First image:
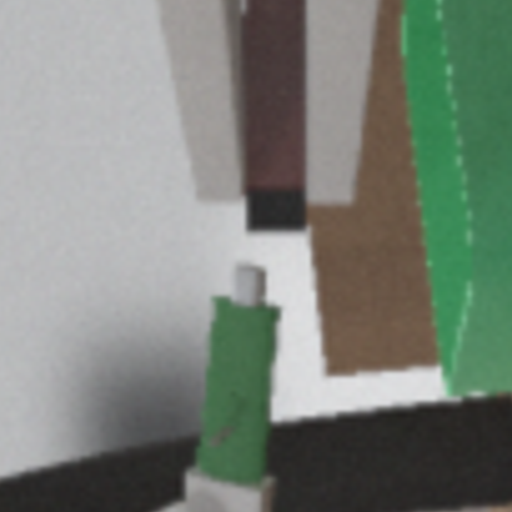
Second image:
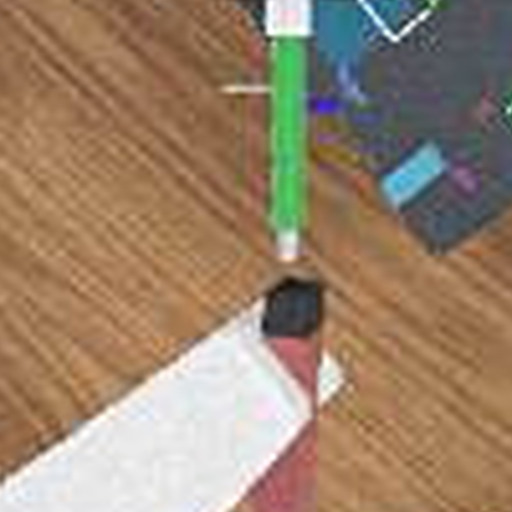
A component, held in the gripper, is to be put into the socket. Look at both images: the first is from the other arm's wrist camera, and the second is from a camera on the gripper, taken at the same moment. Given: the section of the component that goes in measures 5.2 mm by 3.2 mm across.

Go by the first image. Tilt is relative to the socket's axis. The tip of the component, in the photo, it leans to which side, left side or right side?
right
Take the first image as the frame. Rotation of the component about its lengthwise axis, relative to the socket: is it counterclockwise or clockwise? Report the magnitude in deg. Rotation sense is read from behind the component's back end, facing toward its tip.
Hard to tell from this view: somewhere between 1° counterclockwise and 38° counterclockwise. A closer look or another angle would help.
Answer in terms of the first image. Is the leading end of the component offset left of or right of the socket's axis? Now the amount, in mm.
left, 4 mm
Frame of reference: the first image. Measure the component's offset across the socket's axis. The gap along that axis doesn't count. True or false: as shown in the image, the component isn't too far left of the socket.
False
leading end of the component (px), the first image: [250, 266]
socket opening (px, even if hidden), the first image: [276, 229]
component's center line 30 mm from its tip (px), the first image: [232, 456]
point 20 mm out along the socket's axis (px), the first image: [277, 359]
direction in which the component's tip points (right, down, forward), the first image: [0.10, -0.96, -0.27]
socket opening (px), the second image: [295, 285]
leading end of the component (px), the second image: [288, 254]
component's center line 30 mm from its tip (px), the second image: [288, 51]
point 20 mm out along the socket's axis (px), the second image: [303, 152]
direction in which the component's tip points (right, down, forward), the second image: [-0.01, 0.98, 0.19]
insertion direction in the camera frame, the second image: [-0.06, 0.99, 0.10]
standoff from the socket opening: 6 mm
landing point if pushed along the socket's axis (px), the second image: [285, 292]
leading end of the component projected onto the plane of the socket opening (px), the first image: [250, 229]
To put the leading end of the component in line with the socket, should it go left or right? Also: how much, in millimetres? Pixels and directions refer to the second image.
right, 1 mm
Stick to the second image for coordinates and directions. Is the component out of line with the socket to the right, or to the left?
left
